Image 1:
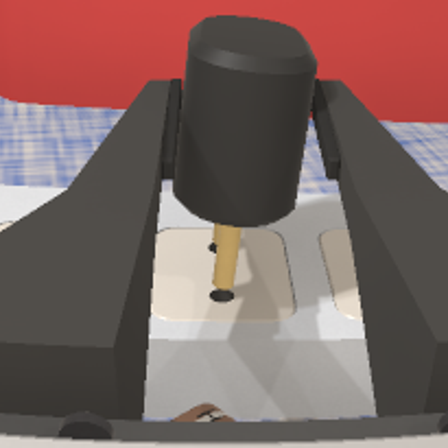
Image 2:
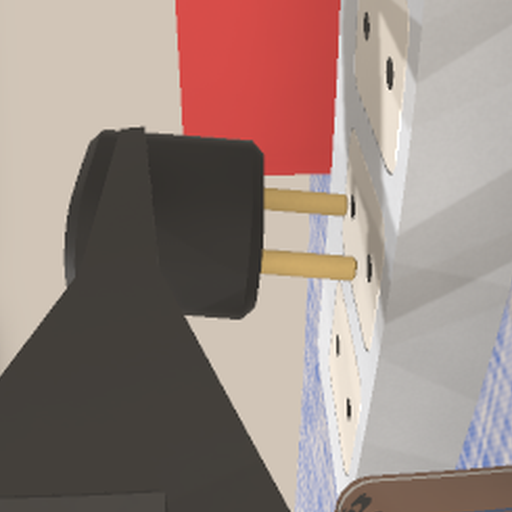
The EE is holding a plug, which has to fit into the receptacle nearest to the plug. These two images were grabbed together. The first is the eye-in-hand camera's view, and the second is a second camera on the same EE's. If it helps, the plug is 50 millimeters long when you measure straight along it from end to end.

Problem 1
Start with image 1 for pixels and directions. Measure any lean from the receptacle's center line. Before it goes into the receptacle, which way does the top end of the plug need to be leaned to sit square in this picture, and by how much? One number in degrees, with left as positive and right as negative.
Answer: 5°

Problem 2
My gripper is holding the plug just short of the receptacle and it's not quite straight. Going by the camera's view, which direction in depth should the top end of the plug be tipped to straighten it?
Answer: Toward the camera

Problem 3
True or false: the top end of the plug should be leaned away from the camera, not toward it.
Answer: False
